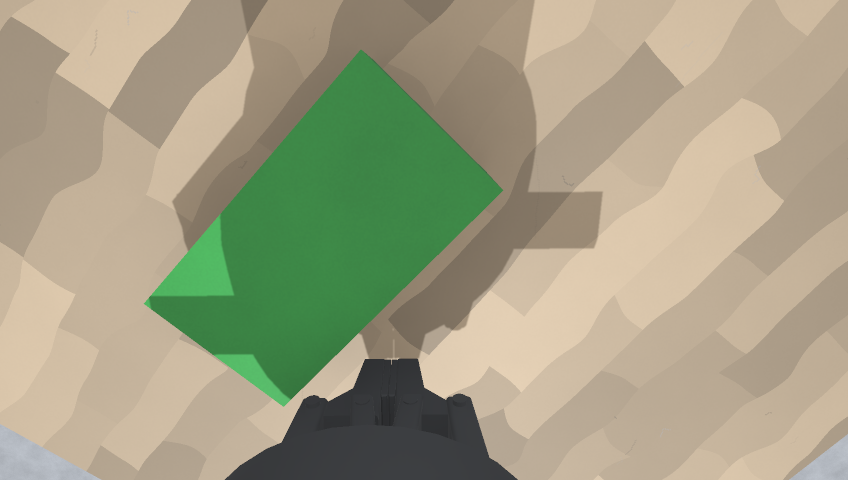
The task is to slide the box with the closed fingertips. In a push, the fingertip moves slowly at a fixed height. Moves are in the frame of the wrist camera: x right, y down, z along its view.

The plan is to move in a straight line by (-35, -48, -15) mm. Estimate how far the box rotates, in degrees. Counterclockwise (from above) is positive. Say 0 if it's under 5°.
-41

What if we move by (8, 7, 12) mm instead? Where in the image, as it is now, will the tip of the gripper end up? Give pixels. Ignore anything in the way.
(413, 387)

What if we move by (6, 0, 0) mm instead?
(407, 378)

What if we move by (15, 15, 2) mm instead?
(433, 415)
